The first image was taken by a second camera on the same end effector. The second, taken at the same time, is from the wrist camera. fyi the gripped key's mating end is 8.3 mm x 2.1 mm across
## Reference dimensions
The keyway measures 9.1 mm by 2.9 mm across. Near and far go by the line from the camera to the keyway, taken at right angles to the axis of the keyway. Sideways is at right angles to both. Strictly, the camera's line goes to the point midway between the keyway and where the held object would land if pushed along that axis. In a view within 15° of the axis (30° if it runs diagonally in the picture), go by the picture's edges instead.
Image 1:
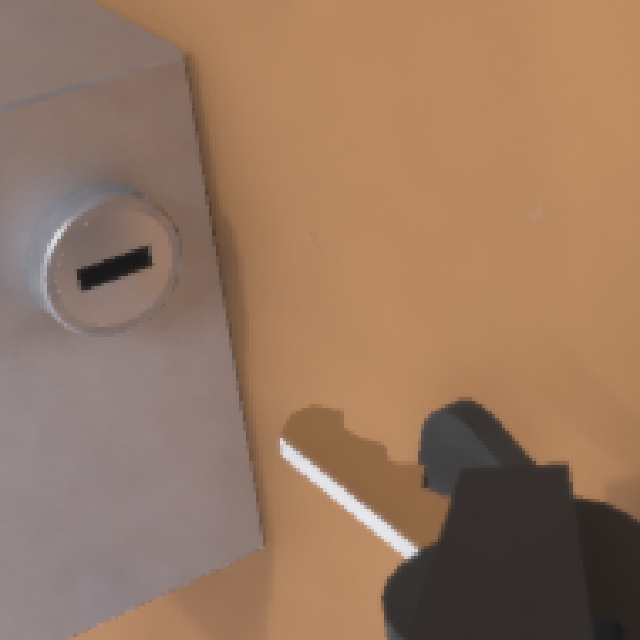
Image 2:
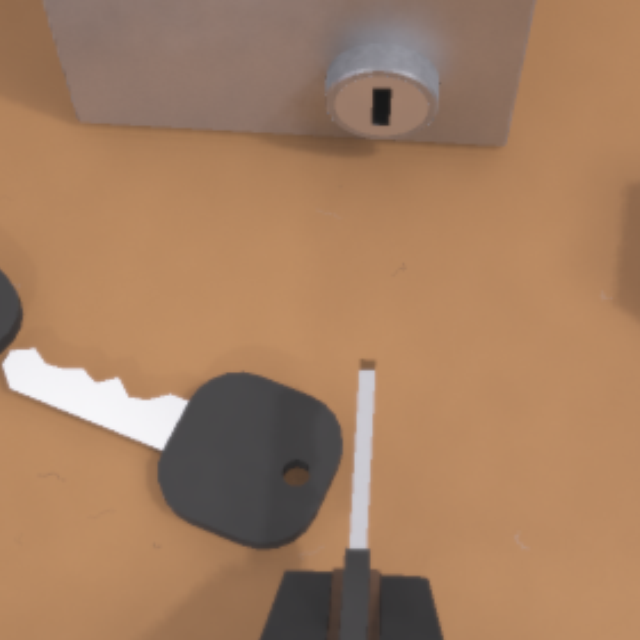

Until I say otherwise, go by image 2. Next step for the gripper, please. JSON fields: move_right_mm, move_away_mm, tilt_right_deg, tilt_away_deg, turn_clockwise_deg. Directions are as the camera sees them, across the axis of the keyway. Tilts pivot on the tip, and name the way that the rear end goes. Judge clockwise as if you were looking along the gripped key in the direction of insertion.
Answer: {"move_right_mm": 0.0, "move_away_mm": 0.4, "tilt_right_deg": 0, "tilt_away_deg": 0, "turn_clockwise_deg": 0}
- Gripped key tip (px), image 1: (302, 418)
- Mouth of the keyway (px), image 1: (115, 268)
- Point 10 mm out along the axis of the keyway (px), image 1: (153, 297)
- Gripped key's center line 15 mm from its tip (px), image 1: (384, 482)
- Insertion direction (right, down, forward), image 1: [-0.61, -0.29, 0.74]
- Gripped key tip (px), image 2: (367, 363)
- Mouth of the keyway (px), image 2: (381, 106)
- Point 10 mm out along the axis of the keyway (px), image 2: (378, 160)
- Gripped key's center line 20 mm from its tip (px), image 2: (360, 502)
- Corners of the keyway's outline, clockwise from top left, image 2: (372, 87), (392, 88), (389, 125), (371, 124)
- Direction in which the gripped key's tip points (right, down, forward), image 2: [0.04, -0.89, 0.46]
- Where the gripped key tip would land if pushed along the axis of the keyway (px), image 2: (381, 105)
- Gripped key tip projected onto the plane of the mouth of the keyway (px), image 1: (112, 269)
